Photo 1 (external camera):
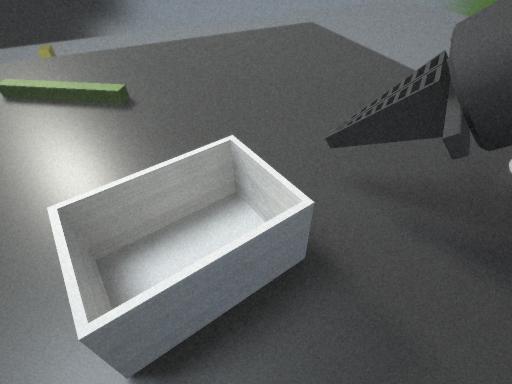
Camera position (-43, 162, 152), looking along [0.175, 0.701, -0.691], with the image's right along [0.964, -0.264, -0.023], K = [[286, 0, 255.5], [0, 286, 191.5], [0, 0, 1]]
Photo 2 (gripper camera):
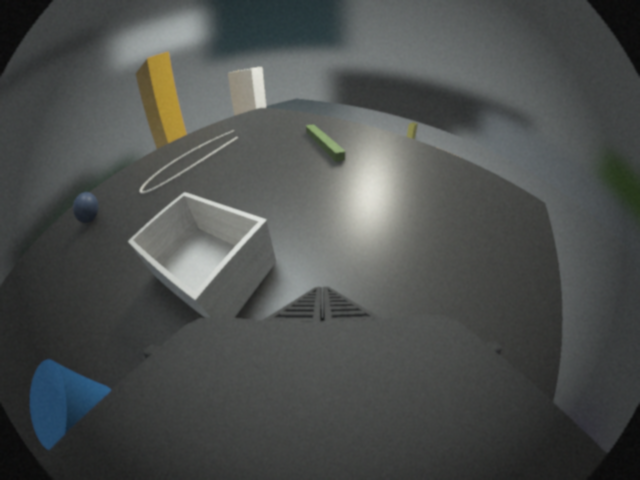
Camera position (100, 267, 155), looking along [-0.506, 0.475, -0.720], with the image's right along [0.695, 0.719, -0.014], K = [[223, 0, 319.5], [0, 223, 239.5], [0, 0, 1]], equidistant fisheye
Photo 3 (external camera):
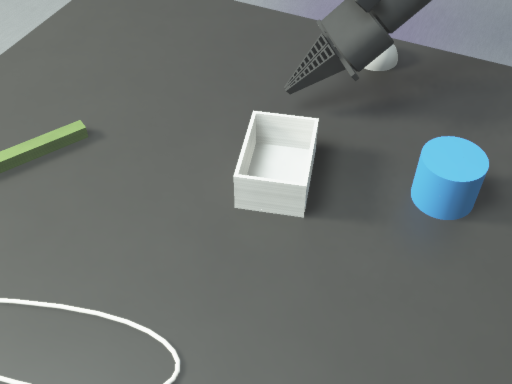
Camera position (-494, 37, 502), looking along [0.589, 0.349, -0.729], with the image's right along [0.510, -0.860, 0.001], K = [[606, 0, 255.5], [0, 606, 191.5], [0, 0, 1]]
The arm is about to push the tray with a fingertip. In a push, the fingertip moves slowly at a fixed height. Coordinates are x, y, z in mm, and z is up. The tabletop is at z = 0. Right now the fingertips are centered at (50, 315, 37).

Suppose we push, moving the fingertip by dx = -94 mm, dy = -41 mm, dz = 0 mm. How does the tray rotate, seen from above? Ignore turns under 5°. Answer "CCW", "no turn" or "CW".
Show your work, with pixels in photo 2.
The push goes from (322, 293) to (202, 246).
In photo 2, it goes mostly left.
The center of mass is at (200, 255). Projected to the push's height, it's at (192, 242).
The push's line passes through the center of mass.
Pushing left, through the center of mass, slides it with almost no turn.
Answer: no turn

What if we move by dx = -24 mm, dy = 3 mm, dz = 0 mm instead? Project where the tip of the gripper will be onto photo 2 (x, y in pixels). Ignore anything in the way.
(300, 268)

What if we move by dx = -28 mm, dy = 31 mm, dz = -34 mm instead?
(325, 271)

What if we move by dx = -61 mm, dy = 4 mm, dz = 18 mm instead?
(265, 221)

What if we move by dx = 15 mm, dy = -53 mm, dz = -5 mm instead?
(270, 370)

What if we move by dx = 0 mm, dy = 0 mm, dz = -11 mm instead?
(322, 301)

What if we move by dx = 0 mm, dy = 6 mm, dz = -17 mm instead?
(328, 300)

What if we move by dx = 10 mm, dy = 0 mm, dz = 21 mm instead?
(334, 283)

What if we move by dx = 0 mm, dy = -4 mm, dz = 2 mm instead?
(317, 295)
